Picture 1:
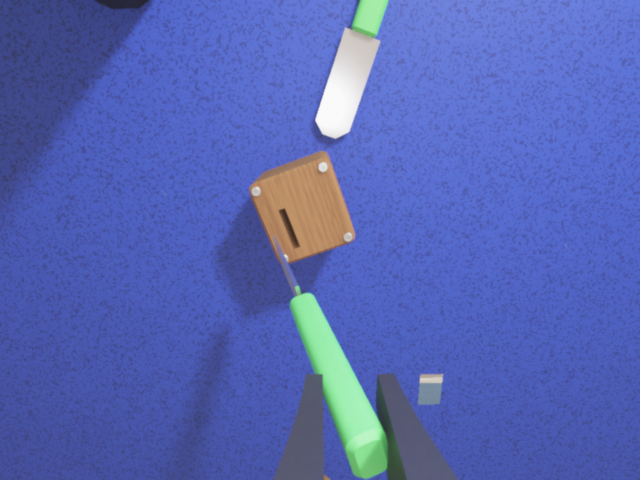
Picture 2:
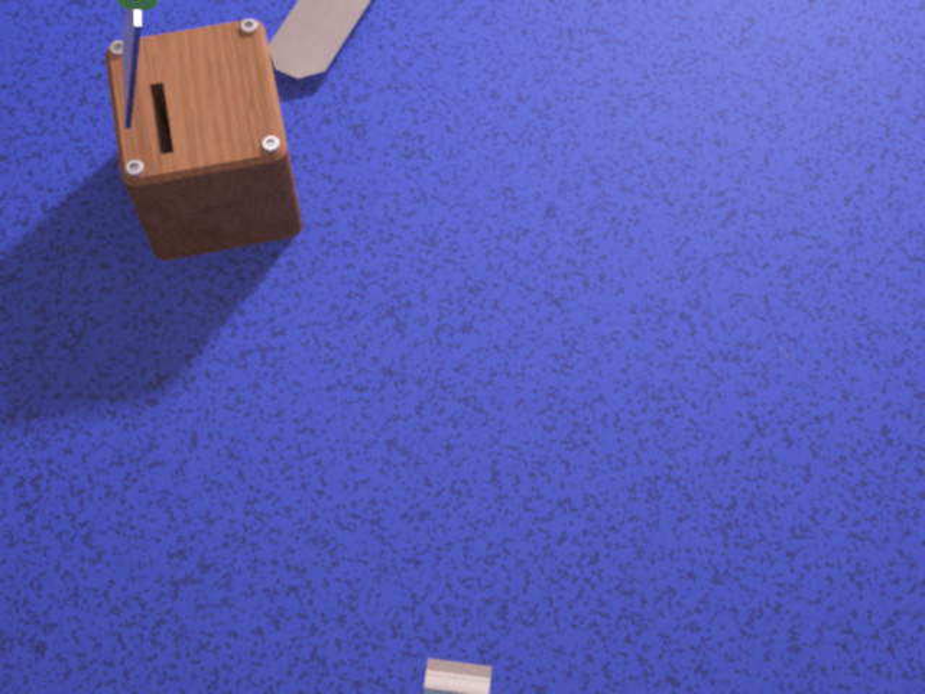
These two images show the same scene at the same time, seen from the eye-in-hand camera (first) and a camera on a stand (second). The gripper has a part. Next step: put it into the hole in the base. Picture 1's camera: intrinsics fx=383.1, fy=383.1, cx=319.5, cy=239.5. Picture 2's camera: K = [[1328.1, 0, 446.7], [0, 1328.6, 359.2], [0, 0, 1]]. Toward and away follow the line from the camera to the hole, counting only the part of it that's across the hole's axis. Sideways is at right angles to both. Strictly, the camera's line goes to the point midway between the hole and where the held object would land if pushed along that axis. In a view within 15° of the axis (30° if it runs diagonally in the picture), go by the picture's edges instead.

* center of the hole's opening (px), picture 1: (289, 228)
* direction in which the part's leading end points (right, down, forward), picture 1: [-0.27, -0.37, 0.89]
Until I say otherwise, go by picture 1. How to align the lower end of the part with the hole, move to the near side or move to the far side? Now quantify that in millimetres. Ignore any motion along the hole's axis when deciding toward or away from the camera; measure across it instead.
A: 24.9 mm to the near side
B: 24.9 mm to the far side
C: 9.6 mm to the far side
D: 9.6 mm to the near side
D
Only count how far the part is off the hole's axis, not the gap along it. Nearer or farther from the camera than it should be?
farther
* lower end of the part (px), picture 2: (125, 102)
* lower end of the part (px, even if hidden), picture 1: (277, 248)
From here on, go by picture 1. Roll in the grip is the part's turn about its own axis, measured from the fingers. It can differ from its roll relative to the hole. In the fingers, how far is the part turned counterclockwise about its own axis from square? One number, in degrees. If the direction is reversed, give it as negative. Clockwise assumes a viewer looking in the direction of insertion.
14
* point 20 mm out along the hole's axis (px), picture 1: (287, 237)
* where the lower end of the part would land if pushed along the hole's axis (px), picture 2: (137, 134)
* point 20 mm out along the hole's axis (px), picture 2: (150, 84)
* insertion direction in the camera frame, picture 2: [0.00, 0.40, 0.92]
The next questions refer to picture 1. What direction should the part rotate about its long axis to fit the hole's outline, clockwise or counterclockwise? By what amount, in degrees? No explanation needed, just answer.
counterclockwise, 5°
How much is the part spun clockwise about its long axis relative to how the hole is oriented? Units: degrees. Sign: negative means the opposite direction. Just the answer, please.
5
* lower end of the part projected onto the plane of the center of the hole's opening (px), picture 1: (280, 239)
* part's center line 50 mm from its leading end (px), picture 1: (293, 284)
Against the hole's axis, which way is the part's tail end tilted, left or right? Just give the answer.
right
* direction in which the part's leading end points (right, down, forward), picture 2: [-0.26, 0.28, 0.92]
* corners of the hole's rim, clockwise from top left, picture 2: (149, 84), (163, 82), (173, 152), (159, 154)
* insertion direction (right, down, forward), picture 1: [0.00, -0.31, 0.95]
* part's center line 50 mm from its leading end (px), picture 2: (132, 27)
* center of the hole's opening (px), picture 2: (161, 117)
